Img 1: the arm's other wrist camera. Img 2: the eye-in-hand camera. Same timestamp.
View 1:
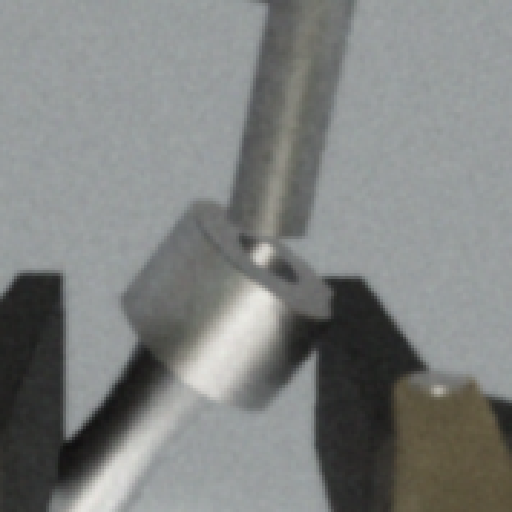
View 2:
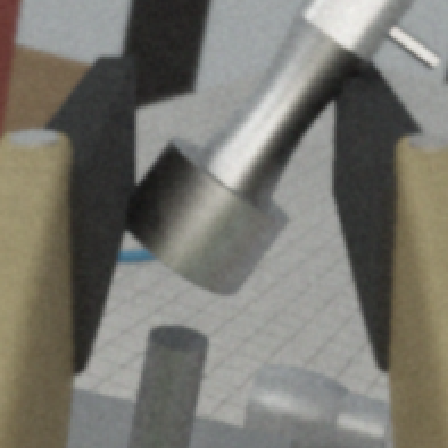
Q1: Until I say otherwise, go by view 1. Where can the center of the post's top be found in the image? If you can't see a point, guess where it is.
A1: (266, 227)
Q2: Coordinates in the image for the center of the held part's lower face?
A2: (268, 258)
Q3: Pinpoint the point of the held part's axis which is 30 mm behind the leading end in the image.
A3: (101, 470)
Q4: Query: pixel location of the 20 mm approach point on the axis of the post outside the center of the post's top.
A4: (225, 427)
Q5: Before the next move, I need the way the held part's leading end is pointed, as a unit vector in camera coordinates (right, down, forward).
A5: [0.61, -0.75, -0.27]
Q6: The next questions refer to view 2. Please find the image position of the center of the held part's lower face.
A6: (176, 253)
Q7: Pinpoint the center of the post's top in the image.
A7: (179, 337)
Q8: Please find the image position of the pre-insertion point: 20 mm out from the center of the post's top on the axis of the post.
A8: (207, 186)
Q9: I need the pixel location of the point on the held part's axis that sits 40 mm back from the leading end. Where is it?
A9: (351, 13)
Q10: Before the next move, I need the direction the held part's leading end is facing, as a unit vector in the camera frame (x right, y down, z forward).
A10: [-0.59, 0.81, 0.04]
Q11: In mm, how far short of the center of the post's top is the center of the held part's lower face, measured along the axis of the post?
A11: 6 mm
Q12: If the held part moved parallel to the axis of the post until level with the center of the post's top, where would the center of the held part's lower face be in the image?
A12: (168, 294)
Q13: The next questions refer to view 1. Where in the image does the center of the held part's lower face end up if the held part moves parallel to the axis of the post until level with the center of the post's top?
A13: (280, 201)
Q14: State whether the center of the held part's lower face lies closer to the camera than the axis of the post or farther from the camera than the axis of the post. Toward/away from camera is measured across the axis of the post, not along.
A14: farther
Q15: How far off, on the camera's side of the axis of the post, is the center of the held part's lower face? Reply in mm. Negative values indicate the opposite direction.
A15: -14
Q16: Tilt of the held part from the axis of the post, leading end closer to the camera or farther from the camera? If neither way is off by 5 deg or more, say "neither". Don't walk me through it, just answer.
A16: neither
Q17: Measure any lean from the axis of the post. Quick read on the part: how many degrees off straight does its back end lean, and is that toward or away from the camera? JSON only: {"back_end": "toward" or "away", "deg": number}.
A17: {"back_end": "away", "deg": 3}
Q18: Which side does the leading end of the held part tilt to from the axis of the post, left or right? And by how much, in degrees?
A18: right, 26 deg
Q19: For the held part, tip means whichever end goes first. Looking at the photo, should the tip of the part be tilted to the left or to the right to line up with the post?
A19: To the left.
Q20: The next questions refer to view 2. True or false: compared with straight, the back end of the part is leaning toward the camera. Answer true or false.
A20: false
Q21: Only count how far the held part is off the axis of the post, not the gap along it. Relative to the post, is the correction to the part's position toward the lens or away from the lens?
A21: Toward the lens
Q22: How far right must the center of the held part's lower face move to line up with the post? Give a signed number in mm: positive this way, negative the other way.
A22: 2
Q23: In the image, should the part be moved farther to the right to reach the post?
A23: Yes
